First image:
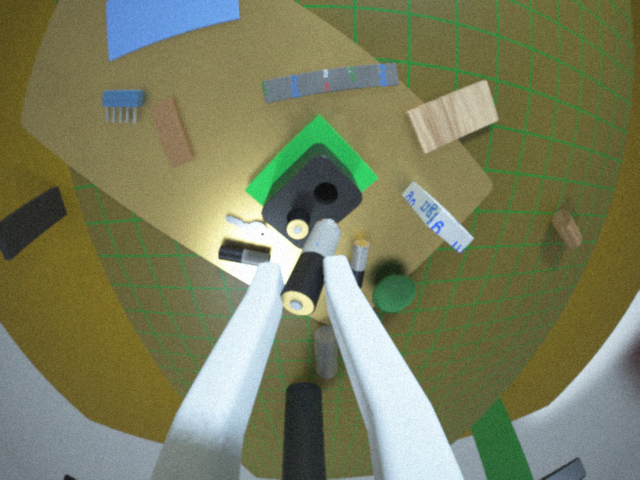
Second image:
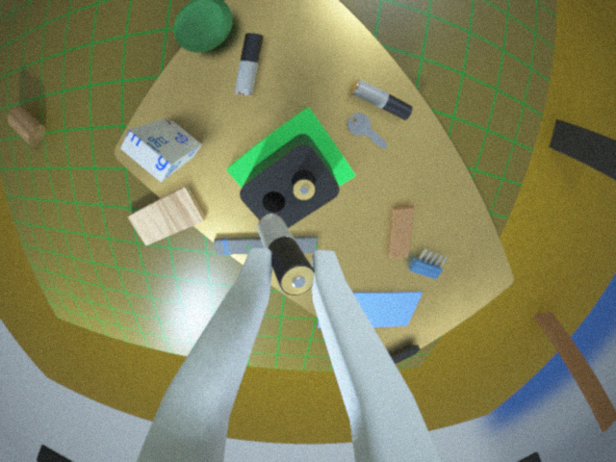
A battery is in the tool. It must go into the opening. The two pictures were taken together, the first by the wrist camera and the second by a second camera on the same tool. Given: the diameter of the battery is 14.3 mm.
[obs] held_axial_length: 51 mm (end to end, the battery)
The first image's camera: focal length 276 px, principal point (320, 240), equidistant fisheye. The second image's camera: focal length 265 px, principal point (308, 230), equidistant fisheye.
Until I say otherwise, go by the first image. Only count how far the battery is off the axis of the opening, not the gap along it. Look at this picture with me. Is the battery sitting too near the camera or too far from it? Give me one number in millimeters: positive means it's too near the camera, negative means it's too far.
-4.2 mm

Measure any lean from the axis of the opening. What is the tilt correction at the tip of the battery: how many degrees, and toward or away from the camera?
4° away from the camera

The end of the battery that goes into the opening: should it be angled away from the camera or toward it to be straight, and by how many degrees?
Away from the camera, 4°

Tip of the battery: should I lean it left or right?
Left.

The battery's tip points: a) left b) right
b

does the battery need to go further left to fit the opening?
no

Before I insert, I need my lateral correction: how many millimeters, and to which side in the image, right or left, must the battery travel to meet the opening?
1.8 mm, right
